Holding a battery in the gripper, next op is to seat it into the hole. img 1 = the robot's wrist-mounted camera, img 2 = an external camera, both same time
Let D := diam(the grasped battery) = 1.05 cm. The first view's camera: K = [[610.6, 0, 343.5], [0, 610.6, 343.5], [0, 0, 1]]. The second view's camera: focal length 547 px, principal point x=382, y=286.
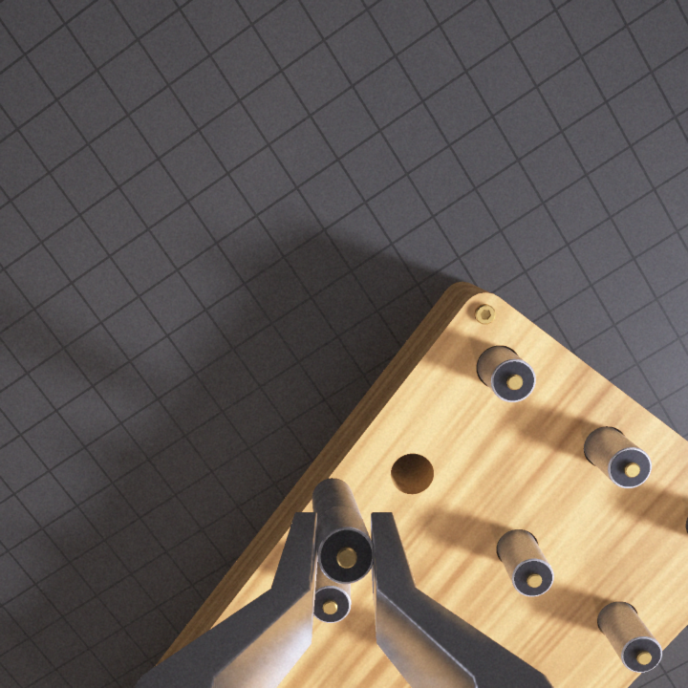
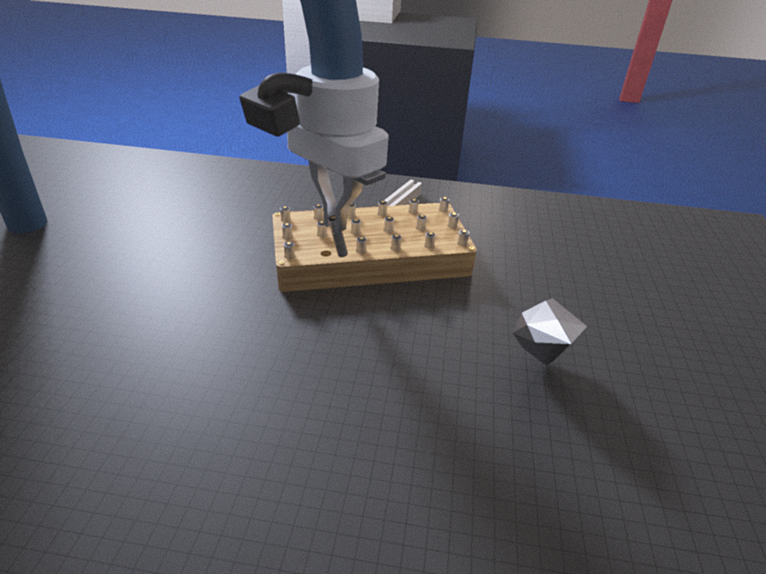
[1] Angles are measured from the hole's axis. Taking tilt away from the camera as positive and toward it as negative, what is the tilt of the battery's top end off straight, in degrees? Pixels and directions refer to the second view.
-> -5°
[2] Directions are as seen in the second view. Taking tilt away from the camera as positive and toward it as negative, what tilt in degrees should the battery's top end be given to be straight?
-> +5°
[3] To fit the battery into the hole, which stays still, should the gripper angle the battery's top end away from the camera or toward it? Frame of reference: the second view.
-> Angle the top end 5 degrees away from the camera.
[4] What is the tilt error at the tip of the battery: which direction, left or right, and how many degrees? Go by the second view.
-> Right, 12°
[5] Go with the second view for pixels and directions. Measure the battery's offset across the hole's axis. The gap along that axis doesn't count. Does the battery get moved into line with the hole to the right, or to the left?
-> left
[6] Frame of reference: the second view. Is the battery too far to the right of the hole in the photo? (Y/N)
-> Y
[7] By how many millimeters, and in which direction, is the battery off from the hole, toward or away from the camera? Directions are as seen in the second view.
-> 13.0 mm toward the camera
